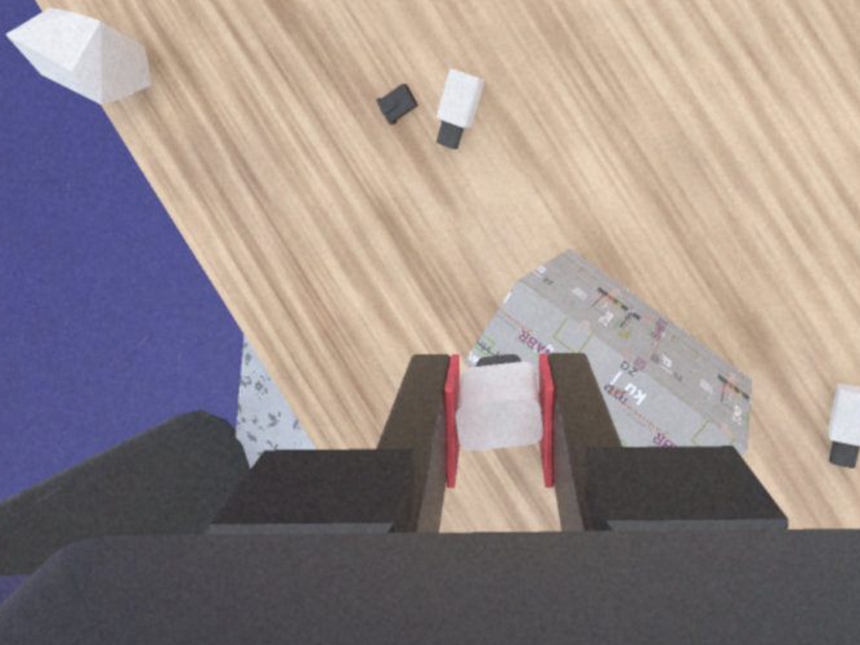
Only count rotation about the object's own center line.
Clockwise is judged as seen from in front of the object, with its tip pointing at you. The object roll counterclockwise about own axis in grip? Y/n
no
